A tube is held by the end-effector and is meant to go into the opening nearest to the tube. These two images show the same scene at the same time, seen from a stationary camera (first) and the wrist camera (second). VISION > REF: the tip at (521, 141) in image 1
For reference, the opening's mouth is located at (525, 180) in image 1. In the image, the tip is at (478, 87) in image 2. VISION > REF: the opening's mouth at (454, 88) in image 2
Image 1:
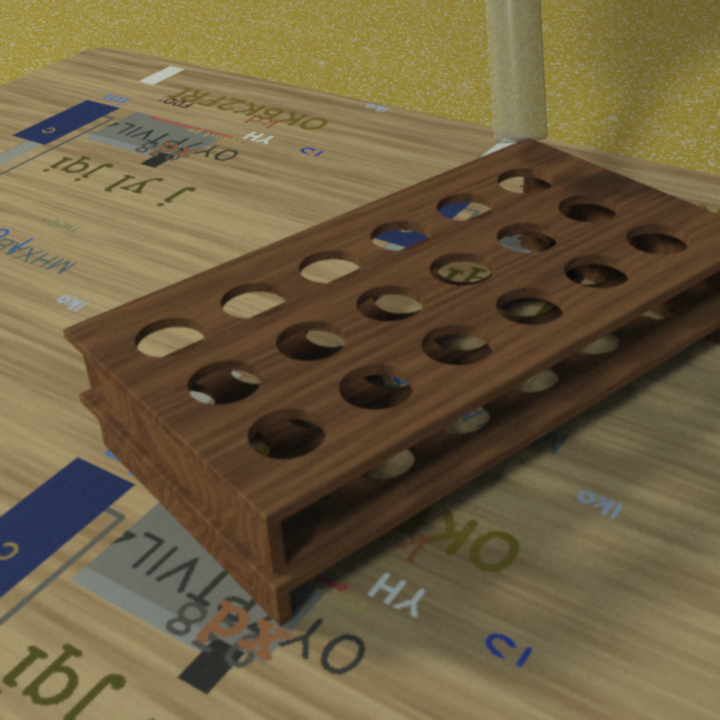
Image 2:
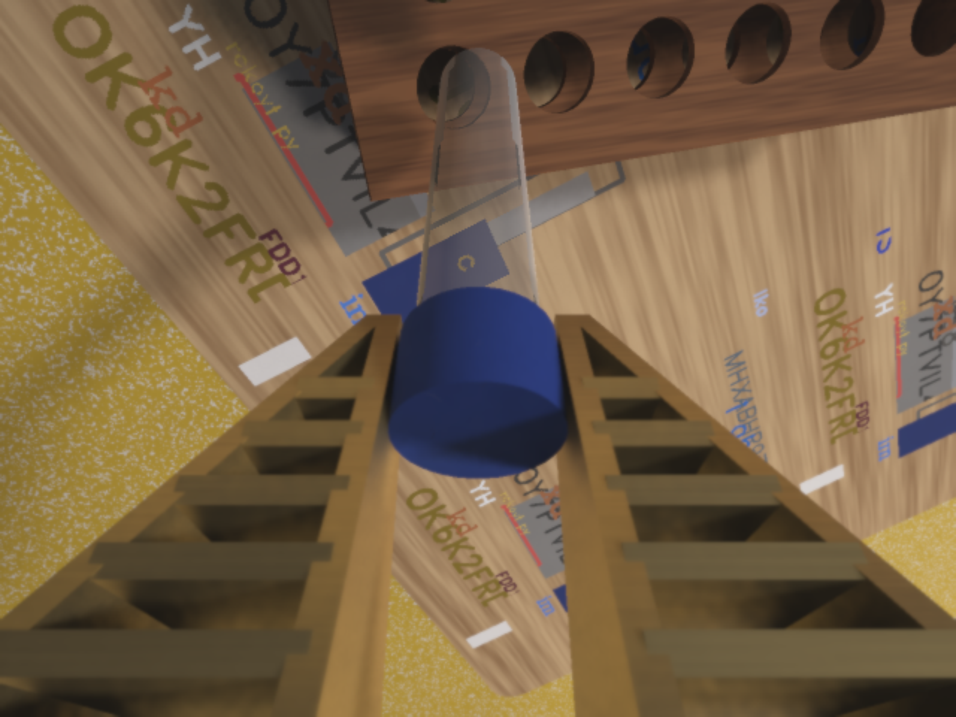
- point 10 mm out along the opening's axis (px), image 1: (527, 147)
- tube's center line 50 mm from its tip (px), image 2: (478, 256)
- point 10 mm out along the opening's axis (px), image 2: (461, 90)
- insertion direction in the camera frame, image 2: [-0.18, -0.47, 0.87]
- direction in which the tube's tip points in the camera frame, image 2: [0.00, -0.76, 0.65]
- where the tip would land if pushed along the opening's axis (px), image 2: (467, 85)
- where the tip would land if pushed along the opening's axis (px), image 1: (519, 183)
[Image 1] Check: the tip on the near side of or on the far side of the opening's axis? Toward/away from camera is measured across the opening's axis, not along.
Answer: near side
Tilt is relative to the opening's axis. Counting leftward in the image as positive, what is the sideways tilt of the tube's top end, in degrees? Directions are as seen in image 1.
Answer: 6°
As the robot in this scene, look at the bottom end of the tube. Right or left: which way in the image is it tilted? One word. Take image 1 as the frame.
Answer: right
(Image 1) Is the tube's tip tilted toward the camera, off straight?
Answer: Yes.
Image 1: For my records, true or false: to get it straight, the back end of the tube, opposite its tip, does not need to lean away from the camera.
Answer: True
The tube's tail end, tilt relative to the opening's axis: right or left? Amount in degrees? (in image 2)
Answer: left, 10°
